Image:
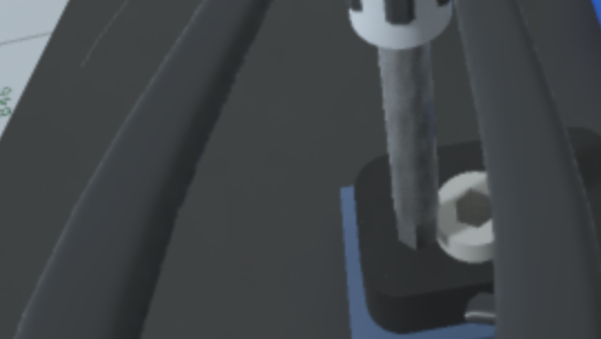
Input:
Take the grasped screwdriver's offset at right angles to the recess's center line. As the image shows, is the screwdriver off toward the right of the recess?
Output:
No
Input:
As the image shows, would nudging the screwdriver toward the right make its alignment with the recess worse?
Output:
No
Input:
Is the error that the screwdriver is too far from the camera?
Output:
No
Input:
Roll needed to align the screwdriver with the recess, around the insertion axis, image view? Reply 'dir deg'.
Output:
ccw 12
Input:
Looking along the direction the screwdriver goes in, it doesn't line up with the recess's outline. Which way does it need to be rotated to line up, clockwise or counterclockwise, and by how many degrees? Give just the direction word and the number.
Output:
counterclockwise 12
